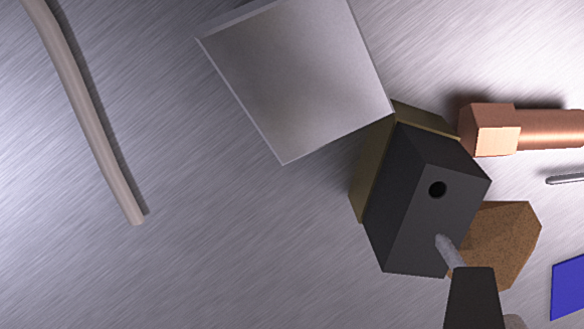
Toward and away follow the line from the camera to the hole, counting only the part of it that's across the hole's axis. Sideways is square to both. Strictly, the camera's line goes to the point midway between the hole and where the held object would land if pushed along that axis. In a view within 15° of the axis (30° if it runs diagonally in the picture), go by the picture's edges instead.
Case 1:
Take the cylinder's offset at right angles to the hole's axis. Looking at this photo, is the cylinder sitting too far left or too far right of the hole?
It's sitting too far left.
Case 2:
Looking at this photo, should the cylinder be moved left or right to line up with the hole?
It should be moved right.
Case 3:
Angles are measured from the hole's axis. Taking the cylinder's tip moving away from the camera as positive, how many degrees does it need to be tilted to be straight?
3°
